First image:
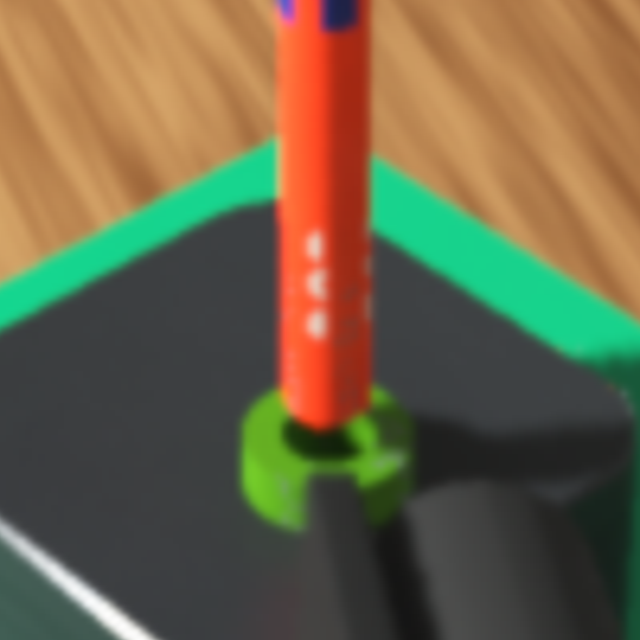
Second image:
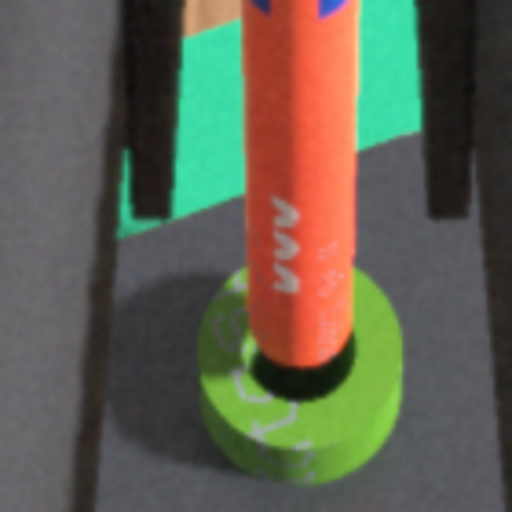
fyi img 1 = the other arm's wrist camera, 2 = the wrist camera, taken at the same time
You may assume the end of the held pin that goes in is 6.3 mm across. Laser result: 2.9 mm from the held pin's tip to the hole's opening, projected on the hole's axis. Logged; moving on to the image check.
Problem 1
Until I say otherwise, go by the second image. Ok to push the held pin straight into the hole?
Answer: Yes. It's lined up and straight, so slide it straight in.
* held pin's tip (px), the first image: [328, 403]
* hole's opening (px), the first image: [328, 433]
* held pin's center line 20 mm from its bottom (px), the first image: [327, 186]
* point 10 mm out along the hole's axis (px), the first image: [327, 328]
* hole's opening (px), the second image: [299, 347]
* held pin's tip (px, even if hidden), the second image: [299, 321]
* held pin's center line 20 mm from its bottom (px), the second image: [299, 136]
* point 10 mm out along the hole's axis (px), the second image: [299, 260]
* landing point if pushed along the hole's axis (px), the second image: [299, 346]
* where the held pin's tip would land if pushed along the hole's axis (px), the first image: [329, 433]
